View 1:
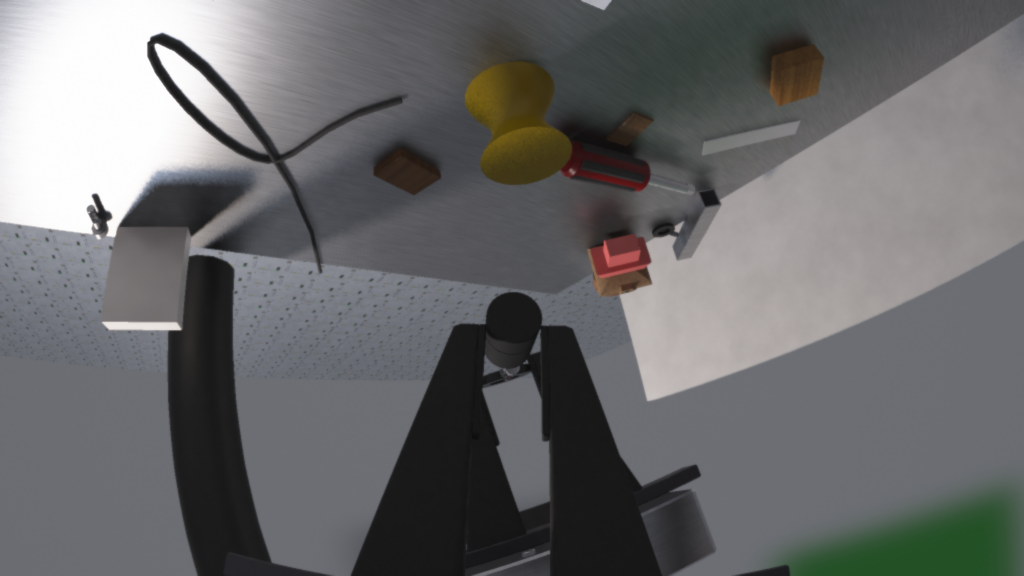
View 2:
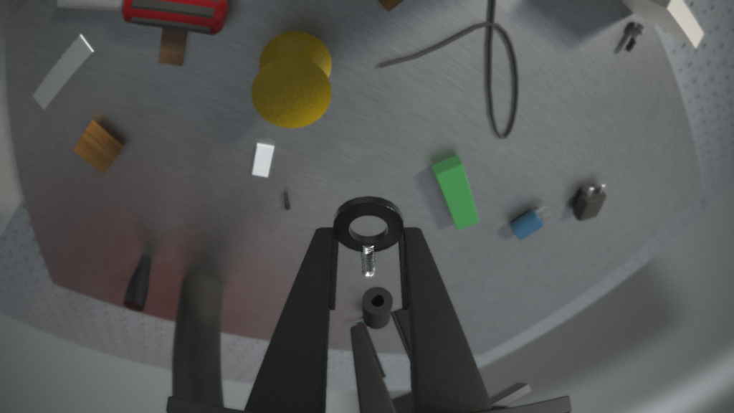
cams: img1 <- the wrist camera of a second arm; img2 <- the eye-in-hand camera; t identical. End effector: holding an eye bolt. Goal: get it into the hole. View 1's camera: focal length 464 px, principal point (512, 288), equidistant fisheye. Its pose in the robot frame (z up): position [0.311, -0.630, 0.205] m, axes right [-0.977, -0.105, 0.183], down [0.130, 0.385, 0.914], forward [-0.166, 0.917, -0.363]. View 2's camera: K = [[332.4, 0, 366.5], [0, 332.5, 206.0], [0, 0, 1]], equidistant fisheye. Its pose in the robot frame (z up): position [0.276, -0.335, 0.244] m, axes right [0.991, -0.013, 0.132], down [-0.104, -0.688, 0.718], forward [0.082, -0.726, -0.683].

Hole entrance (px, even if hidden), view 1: (507, 345)
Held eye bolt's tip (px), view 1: (512, 367)
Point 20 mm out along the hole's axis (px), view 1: (502, 364)
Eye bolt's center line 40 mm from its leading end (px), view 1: (499, 380)
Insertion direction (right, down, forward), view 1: [0.09, -0.45, -0.89]
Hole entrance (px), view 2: (377, 300)
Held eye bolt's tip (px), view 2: (367, 271)
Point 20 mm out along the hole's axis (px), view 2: (378, 283)
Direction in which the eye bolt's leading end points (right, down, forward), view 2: [-0.01, 0.75, 0.67]
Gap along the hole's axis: 30.4 mm
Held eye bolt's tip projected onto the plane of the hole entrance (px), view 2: (367, 299)
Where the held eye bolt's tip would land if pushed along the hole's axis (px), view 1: (520, 340)
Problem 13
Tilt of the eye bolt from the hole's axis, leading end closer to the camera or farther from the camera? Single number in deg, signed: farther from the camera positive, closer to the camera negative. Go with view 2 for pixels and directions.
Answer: -8.9
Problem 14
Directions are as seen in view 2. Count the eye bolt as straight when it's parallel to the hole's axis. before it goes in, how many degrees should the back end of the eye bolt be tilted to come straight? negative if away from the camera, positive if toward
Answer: +8.9°
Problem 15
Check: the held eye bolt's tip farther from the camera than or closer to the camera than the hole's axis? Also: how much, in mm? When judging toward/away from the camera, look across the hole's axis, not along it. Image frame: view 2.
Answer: Farther, 0.4 mm
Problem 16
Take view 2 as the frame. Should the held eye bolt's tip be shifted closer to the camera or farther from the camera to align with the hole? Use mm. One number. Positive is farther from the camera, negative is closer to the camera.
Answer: -0.4
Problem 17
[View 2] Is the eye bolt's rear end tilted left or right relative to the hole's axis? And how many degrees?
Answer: Right, 0.2 degrees
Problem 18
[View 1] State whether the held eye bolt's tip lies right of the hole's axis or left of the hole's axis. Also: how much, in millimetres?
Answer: Right, 3.7 mm
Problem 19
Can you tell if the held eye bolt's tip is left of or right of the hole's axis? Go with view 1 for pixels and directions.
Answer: Right
